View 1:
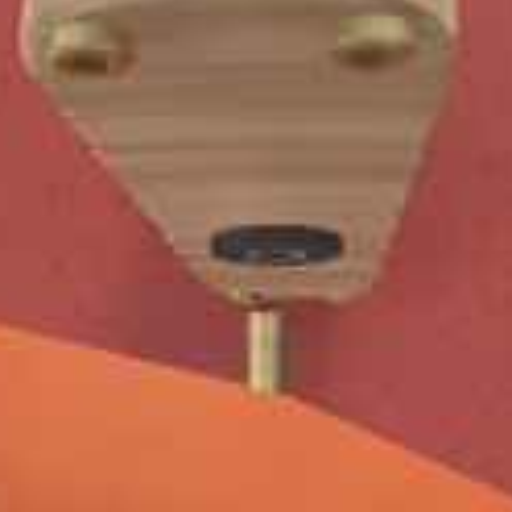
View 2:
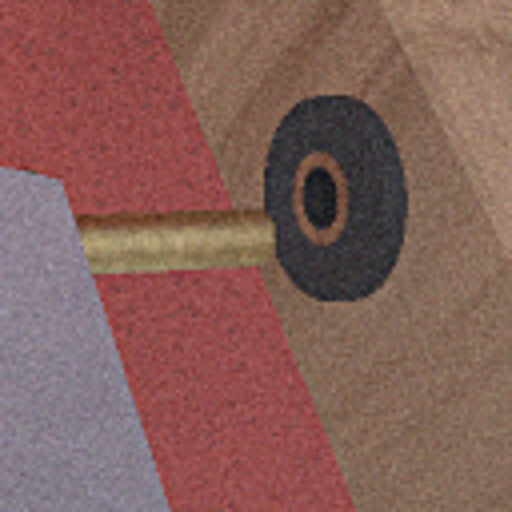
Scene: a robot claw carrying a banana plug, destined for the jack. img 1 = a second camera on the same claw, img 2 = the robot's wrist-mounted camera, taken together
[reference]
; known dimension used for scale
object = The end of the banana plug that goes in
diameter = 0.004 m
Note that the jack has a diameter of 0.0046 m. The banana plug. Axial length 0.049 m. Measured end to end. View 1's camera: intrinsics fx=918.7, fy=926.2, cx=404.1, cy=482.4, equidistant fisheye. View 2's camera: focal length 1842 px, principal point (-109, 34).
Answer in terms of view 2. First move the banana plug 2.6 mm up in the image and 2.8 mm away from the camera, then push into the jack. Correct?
Yes. It's already straight, so go ahead.
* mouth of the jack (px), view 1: (276, 254)
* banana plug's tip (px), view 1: (265, 308)
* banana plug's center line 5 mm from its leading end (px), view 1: (264, 354)
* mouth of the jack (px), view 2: (320, 198)
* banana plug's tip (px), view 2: (265, 237)
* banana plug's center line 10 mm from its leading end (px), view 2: (137, 242)
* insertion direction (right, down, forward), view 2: [0.93, 0.01, 0.37]
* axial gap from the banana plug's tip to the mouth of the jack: 6.5 mm
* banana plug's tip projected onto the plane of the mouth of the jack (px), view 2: (345, 233)
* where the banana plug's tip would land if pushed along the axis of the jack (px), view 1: (265, 248)
